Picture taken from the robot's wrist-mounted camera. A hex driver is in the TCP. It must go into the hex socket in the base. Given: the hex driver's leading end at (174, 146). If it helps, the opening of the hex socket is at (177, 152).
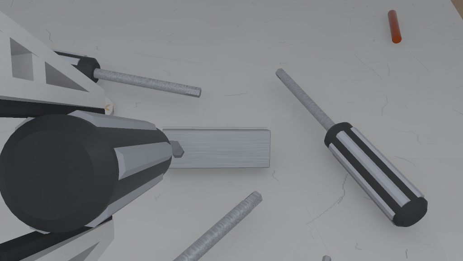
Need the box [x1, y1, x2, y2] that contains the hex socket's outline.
[171, 146, 184, 157]
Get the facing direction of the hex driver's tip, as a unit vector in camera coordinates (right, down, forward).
[-0.01, 0.00, 1.00]
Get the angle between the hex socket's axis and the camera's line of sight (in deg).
9.3°
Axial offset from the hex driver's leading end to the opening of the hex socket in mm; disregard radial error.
Unclear from nearly end-on: roughly 3 to 28 mm. A look from the side would settle it.
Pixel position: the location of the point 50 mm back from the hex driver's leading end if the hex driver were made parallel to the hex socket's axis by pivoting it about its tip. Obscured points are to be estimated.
(175, 162)
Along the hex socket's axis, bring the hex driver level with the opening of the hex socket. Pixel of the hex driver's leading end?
(174, 145)
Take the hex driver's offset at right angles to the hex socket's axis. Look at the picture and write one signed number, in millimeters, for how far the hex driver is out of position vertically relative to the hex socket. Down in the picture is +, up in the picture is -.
-4.2 mm
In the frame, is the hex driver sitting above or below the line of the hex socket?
Above
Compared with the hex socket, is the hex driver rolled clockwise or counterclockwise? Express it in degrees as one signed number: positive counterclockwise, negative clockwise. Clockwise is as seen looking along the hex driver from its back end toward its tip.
+1.5
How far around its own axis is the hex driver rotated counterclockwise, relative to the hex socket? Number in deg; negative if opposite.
+1.5
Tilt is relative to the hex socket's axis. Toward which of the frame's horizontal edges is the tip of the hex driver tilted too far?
Toward the bottom edge
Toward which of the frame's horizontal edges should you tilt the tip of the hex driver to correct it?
Toward the top edge
